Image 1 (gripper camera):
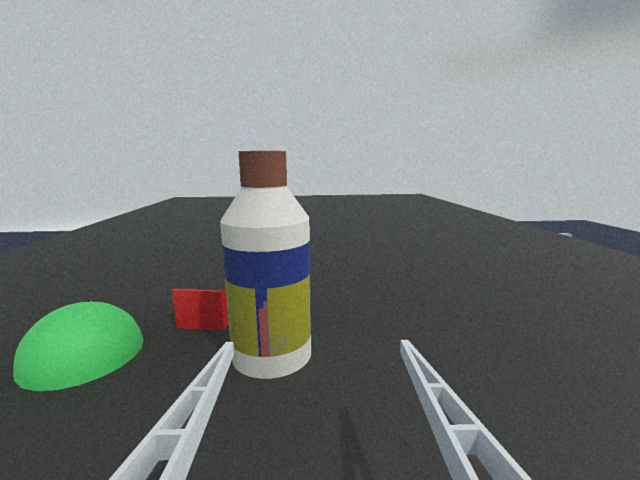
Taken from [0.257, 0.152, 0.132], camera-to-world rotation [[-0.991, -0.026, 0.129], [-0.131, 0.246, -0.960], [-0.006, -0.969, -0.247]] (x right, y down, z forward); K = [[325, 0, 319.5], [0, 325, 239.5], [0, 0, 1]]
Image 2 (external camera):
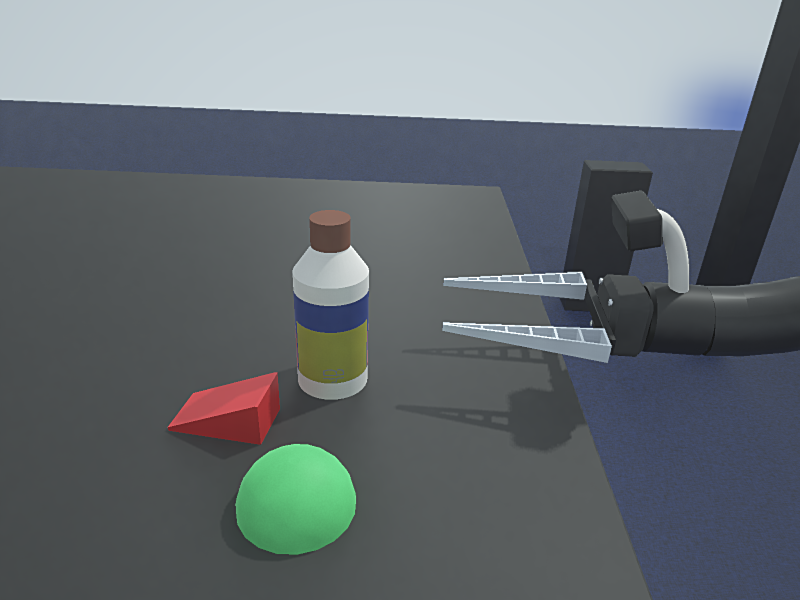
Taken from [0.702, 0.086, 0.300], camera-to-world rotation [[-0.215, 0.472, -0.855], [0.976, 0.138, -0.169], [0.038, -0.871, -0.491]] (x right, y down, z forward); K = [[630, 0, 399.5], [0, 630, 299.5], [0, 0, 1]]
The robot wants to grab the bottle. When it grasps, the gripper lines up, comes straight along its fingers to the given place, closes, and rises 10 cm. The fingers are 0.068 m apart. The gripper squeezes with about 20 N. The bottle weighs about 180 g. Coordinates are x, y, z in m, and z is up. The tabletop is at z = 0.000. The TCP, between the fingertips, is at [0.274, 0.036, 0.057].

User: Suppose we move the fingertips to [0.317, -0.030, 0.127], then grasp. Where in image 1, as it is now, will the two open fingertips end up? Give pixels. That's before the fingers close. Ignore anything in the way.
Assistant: [196, 166] and [317, 166]

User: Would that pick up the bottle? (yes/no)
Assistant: no

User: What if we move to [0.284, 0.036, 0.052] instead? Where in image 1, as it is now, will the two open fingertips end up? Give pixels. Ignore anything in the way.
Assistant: [212, 357] and [376, 355]

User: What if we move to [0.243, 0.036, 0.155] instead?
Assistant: [304, 82] and [515, 81]
